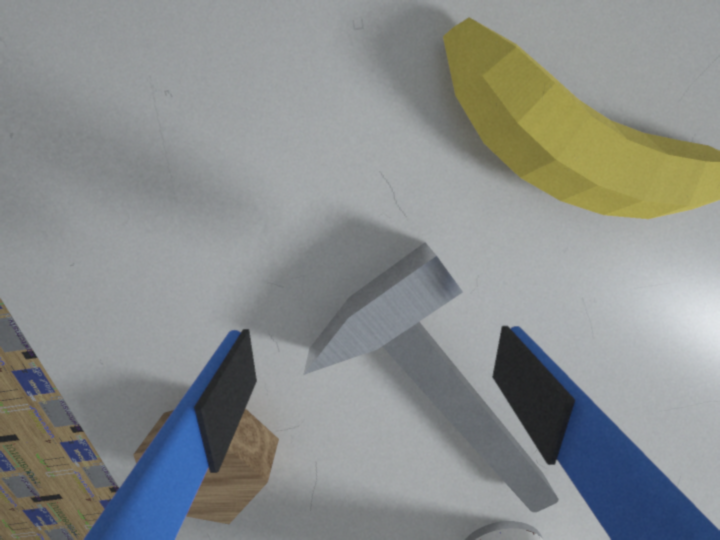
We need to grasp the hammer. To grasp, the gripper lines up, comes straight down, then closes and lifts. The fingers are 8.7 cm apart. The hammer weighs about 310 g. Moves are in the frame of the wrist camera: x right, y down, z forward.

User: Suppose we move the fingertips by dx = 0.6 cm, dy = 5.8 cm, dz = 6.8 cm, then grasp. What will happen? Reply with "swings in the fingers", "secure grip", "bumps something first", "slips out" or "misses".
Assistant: bumps something first
